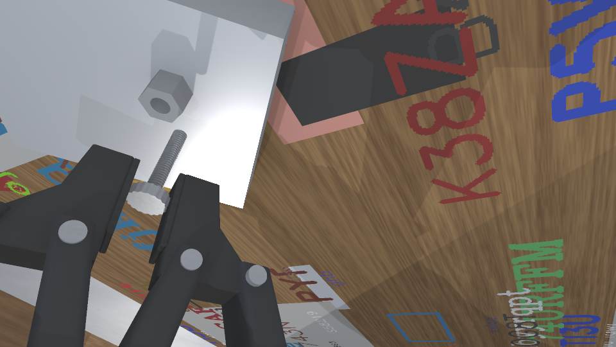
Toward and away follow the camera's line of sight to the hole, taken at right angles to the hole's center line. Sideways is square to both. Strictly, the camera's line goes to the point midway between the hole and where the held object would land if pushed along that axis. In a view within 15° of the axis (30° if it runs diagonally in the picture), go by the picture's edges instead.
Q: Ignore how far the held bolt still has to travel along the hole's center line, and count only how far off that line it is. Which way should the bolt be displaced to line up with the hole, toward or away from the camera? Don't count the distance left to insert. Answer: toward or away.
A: toward
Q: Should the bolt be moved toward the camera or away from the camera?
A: toward the camera
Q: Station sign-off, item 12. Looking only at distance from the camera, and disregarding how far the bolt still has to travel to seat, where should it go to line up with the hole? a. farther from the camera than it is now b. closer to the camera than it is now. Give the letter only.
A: b
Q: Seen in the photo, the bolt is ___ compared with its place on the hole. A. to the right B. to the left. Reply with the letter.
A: A
